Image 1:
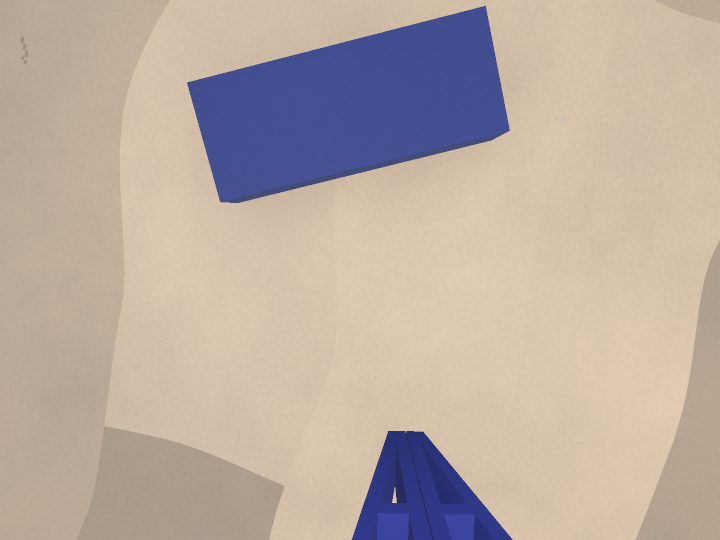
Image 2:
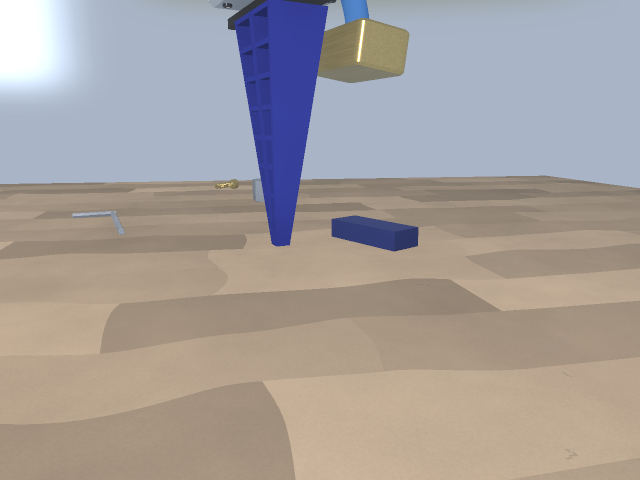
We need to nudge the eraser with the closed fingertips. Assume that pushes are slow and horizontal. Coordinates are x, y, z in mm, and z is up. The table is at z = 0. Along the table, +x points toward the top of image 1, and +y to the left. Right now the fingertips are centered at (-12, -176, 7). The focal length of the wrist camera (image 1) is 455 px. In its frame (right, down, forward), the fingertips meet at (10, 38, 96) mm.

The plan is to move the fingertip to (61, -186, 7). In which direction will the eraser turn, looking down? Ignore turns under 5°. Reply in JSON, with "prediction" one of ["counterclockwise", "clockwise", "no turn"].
{"prediction": "counterclockwise"}
